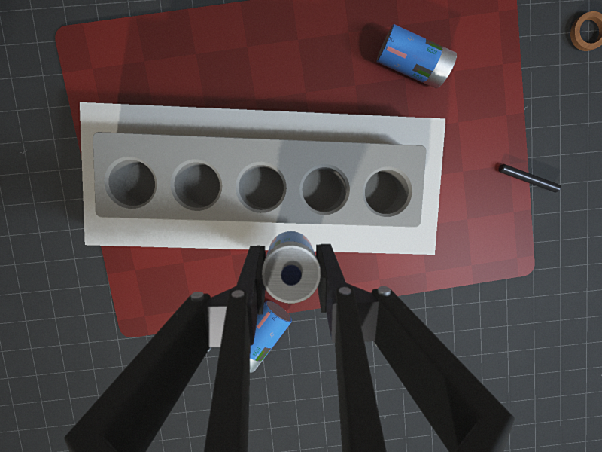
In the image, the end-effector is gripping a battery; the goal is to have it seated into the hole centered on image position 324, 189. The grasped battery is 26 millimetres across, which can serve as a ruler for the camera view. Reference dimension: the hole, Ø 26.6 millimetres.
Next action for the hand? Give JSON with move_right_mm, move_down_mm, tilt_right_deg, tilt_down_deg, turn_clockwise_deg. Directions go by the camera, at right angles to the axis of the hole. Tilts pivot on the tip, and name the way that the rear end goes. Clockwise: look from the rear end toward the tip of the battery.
{"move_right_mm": 20.3, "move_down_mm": -36.6, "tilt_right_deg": 0, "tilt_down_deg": 0, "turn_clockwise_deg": 0}
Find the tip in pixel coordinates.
(290, 253)
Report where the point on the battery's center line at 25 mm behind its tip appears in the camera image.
(291, 262)
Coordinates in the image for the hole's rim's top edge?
(324, 167)
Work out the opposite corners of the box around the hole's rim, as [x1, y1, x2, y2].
[302, 167, 347, 212]
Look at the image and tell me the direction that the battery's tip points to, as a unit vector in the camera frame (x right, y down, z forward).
[-0.04, -0.11, 0.99]
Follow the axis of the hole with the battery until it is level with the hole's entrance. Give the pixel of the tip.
(290, 251)
